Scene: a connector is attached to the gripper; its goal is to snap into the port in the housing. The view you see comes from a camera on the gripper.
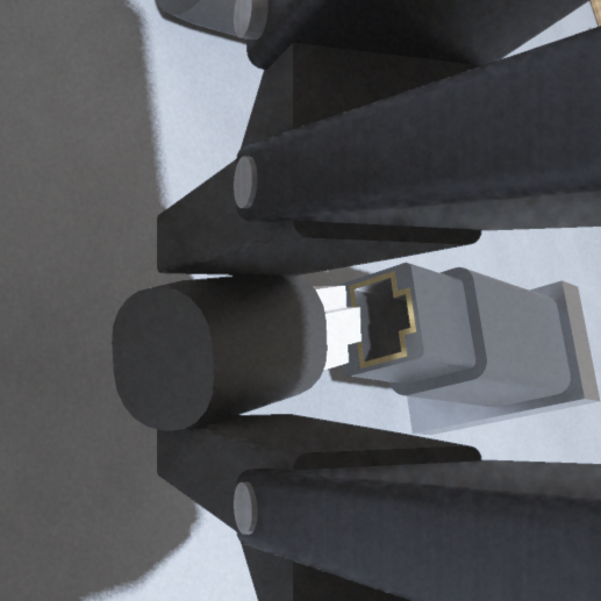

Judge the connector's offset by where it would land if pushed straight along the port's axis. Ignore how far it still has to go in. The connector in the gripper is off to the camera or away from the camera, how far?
Away from the camera, 3.1 mm.
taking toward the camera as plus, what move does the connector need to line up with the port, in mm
+3.1 mm
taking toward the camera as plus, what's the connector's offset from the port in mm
-3.1 mm
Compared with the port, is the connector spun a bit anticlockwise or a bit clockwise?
clockwise
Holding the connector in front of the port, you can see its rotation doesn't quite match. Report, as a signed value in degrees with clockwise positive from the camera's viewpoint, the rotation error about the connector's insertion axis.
+14 degrees
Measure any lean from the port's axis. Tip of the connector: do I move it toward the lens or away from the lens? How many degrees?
Toward the lens, 14°
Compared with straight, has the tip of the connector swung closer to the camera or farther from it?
farther
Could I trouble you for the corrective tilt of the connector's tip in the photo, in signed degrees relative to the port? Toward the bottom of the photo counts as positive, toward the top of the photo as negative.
+10°
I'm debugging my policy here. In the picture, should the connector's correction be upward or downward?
Upward
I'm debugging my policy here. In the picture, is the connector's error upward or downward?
Downward
